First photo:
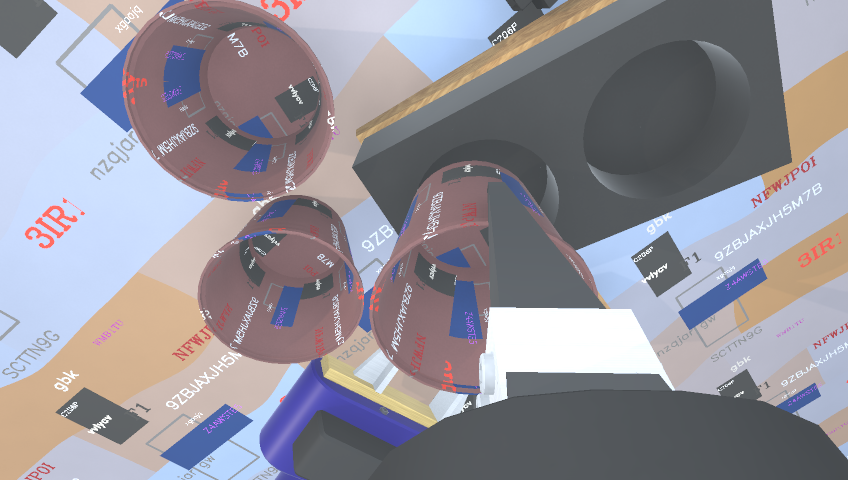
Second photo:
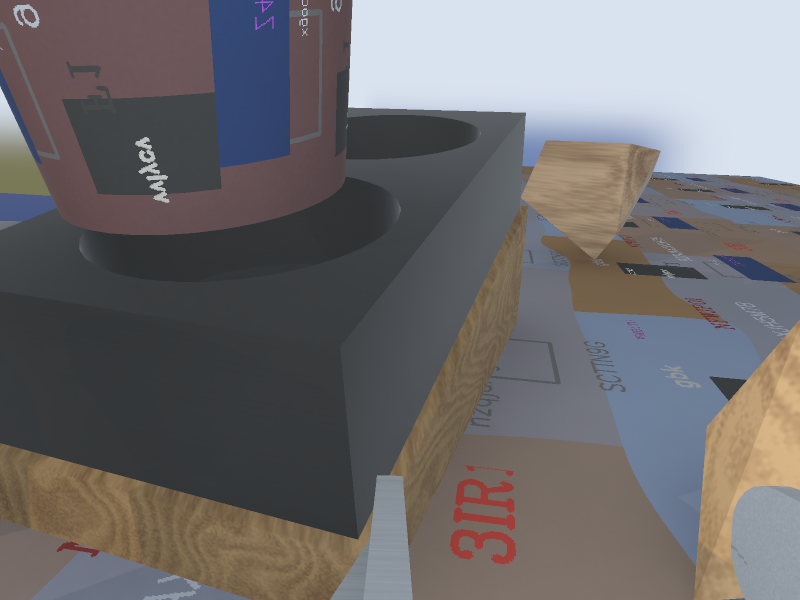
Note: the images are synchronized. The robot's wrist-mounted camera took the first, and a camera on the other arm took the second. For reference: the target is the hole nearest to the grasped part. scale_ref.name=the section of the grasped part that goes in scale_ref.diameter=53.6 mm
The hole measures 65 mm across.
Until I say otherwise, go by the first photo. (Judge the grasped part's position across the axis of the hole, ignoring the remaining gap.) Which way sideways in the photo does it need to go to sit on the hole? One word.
right
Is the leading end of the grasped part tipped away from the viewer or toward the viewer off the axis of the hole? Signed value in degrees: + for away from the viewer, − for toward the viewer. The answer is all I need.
0
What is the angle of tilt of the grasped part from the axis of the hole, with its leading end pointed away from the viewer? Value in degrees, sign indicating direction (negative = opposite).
0
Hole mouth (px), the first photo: (486, 208)
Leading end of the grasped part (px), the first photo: (471, 218)
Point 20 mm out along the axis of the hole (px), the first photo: (490, 231)
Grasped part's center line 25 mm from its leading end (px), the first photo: (474, 249)
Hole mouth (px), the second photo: (247, 214)
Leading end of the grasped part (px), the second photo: (209, 185)
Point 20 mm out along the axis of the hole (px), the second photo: (232, 117)
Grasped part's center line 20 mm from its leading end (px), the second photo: (189, 77)
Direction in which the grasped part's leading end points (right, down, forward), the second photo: [0.03, 0.88, 0.47]
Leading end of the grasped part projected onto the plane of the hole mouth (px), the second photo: (217, 223)
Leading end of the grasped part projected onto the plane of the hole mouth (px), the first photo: (470, 209)
